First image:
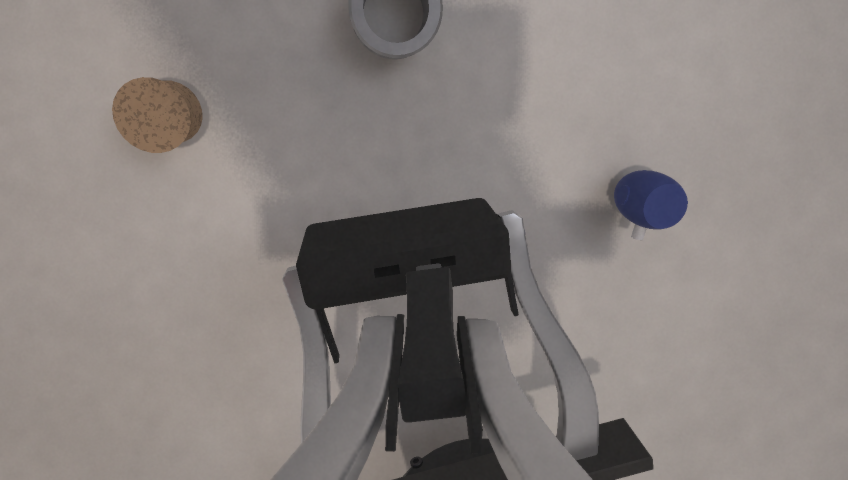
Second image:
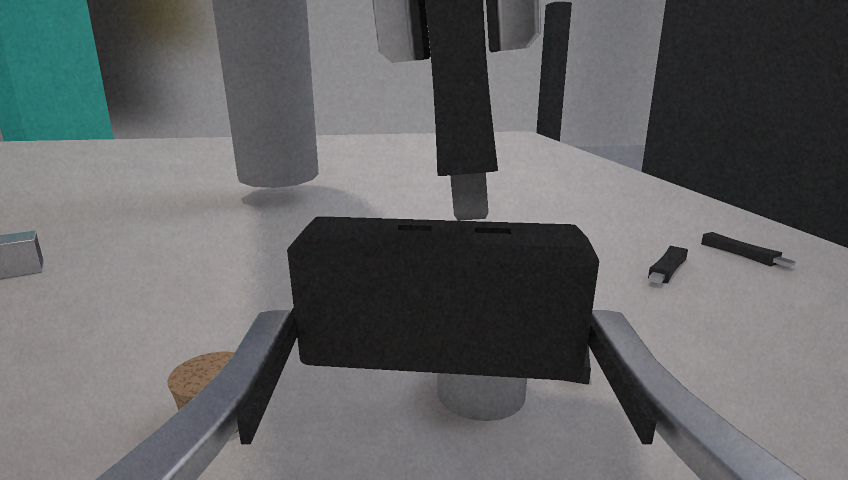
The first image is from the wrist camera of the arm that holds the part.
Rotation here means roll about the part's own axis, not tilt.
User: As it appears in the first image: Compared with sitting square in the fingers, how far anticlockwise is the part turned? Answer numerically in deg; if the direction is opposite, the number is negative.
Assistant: 10

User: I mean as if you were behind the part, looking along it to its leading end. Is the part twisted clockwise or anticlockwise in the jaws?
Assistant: anticlockwise
